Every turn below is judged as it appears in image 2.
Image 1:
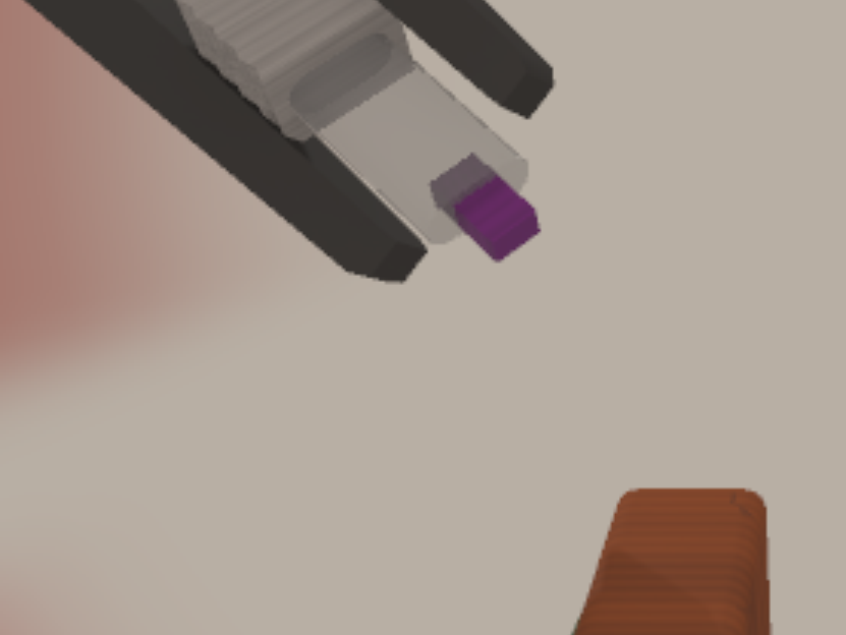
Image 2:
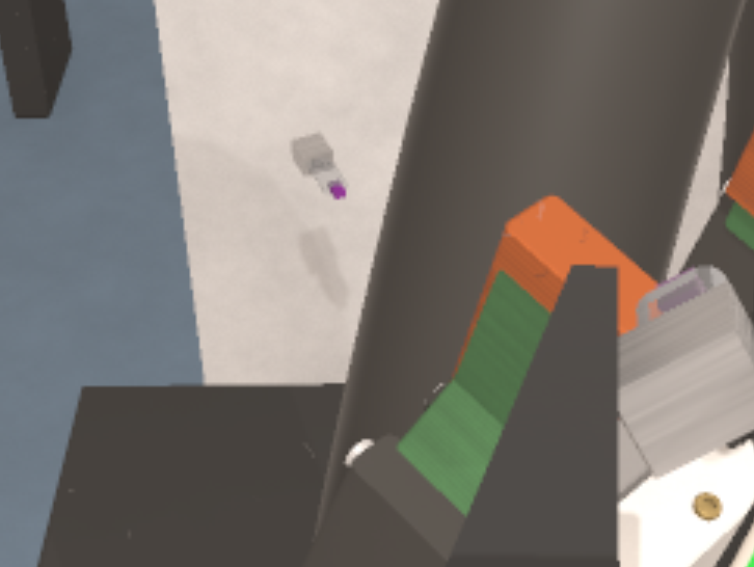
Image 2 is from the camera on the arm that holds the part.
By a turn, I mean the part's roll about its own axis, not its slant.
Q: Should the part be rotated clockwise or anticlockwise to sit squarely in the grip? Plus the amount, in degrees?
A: Clockwise, 32°
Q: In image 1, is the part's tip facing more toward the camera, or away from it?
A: Toward
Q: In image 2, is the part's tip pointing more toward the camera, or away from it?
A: Away
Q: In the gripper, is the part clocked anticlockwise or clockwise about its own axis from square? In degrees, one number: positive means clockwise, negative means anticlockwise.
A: -32
